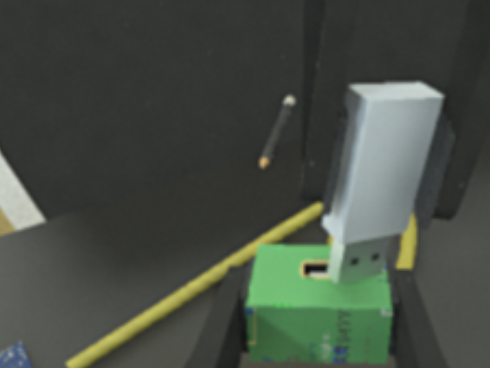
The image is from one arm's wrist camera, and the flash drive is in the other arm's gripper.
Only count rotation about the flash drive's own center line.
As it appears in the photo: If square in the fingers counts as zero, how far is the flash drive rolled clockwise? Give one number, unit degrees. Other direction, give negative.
-29

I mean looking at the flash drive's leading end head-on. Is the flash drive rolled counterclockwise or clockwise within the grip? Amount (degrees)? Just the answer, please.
Clockwise, 29°

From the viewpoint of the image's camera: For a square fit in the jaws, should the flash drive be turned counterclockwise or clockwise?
Clockwise

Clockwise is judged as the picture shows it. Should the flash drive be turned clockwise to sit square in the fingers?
Yes
